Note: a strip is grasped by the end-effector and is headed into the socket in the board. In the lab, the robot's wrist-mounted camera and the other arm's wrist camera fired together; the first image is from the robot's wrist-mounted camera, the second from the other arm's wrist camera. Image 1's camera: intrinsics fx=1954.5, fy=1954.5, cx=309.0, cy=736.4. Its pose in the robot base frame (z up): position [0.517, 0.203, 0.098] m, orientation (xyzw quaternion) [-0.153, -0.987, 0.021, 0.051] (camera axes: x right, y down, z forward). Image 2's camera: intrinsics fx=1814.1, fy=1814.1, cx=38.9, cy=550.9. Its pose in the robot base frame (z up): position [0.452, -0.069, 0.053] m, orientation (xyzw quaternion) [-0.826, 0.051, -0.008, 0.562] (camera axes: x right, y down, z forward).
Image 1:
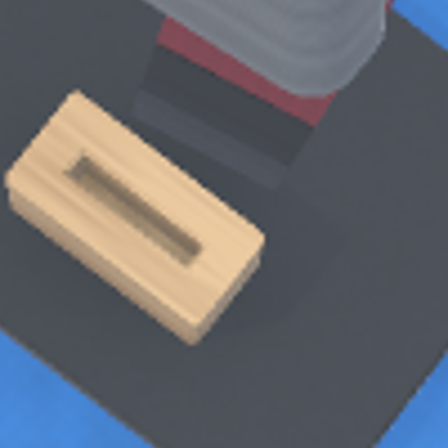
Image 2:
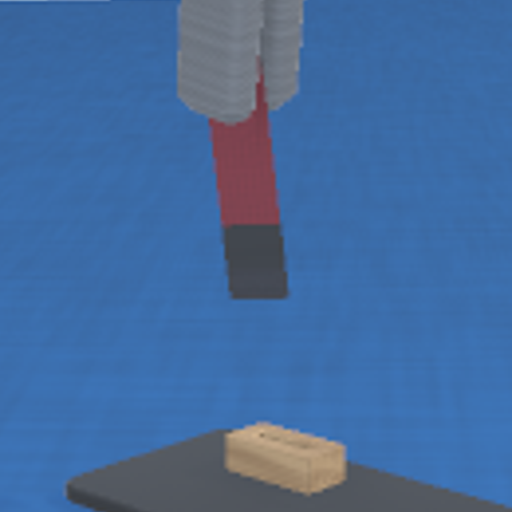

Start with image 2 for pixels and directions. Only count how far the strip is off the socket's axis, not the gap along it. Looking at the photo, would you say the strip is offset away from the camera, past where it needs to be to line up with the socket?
Yes
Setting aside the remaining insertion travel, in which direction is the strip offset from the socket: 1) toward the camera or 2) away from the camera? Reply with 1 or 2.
2
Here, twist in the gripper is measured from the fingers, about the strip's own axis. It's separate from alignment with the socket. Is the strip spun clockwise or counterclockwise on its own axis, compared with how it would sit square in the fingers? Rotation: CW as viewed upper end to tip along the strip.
counterclockwise
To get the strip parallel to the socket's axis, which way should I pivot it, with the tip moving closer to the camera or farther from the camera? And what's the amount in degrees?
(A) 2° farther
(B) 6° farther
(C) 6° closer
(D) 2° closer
A
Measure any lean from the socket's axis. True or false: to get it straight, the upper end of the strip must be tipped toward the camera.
True
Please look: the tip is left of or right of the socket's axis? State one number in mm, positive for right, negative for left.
-3
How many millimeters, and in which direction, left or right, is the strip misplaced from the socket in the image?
3 mm, left
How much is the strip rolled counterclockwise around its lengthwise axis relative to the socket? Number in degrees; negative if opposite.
12
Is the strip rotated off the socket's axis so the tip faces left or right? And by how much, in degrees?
7° right
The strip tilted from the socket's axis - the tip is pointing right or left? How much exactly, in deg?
7° right
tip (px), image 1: [206, 146]
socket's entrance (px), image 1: [135, 208]
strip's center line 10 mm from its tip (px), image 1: [238, 80]
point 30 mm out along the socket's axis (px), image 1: [138, 9]
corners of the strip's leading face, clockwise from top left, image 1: [136, 101], [281, 178], [275, 191], [130, 115]
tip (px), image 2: [259, 297]
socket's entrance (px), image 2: [284, 440]
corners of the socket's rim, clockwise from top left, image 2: [254, 434], [263, 431], [315, 446], [307, 448]
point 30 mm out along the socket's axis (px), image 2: [286, 222]
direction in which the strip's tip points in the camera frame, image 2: [0.15, 0.93, 0.32]
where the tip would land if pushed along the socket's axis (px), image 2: [259, 432]
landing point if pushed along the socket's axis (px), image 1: [194, 253]
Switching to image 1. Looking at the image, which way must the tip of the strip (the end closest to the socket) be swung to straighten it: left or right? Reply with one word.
right
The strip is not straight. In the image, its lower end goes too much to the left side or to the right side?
left
